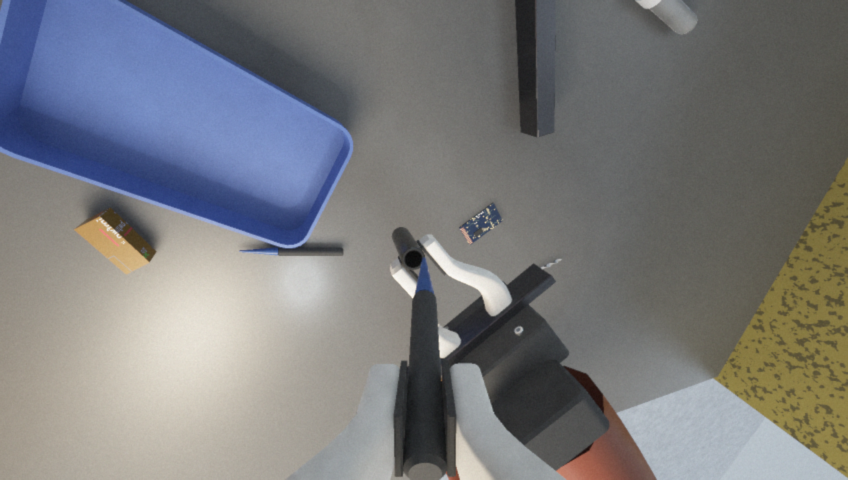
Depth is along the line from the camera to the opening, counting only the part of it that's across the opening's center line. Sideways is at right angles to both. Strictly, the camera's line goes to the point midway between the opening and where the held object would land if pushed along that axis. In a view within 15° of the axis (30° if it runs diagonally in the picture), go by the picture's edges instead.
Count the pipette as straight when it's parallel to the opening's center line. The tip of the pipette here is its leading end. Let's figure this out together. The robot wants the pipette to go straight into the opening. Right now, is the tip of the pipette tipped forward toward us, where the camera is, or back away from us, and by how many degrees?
Forward toward us, 2 degrees.

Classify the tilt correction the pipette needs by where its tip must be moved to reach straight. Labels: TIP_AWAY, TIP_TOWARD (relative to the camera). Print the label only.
TIP_AWAY

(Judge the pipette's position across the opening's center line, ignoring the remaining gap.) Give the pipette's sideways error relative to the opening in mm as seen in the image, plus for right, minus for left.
+4.0 mm

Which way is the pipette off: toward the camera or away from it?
Toward the camera, 4.4 mm.

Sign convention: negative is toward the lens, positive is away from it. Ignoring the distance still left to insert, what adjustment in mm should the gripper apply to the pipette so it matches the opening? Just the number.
4.4

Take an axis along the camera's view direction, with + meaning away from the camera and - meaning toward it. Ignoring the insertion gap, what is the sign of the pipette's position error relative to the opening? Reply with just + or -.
-

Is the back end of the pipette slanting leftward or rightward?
It slants leftward.

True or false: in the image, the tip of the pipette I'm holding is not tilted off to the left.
True
